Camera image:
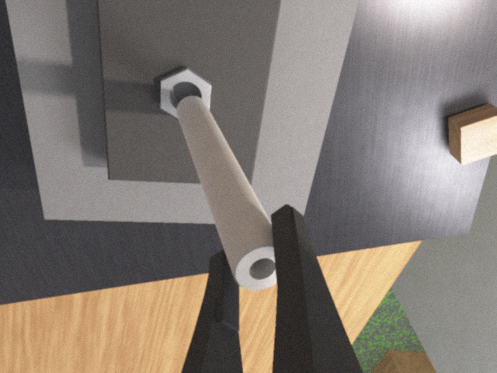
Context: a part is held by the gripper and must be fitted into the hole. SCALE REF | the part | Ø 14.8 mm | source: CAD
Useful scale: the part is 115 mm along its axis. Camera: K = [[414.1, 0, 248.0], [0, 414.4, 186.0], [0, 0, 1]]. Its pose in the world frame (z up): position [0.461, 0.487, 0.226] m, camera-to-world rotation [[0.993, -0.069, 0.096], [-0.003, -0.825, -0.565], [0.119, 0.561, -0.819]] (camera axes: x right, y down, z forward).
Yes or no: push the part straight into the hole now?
No. Tilt the part's rear end 8.3 degrees left and 4.1 degrees away from the camera, pivoting on its tip. Move the part 3.0 mm left and 3.9 mm towards the camera. Then guide it straight in.
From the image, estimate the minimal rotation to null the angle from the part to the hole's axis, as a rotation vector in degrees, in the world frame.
[3, -9, 0]
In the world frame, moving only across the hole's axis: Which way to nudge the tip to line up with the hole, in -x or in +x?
-x
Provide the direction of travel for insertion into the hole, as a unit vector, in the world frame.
[0.00, 0.00, -1.00]
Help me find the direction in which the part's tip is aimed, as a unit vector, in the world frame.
[-0.15, -0.06, -0.99]
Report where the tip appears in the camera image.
(192, 110)
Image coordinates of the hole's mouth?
(185, 97)
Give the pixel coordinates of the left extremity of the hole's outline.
(169, 96)
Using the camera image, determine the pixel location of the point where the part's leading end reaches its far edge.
(192, 125)
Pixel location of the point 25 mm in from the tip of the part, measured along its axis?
(200, 130)
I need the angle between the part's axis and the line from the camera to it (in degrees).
21.6
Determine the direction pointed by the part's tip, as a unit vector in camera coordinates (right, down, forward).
[-0.27, -0.49, 0.83]
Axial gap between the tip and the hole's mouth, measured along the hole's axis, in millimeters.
7.2 mm
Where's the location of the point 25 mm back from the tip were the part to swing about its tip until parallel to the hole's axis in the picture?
(192, 134)
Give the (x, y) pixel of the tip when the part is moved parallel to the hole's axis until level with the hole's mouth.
(191, 104)
